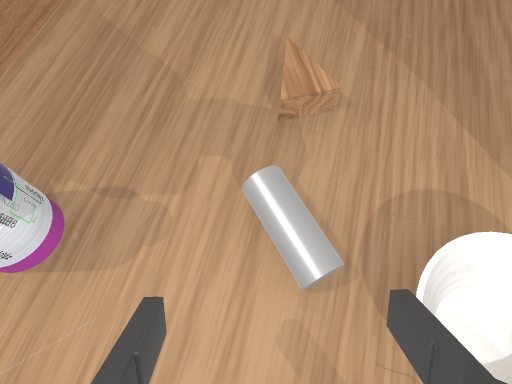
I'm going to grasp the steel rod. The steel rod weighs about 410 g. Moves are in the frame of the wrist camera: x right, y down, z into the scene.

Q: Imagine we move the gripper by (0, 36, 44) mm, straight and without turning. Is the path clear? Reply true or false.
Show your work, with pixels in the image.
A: Path of the gripper's tip: (277, 311) to (270, 350)
Height above the table: 84 mm to 29 mm
Nothing is in the way.
Answer: true
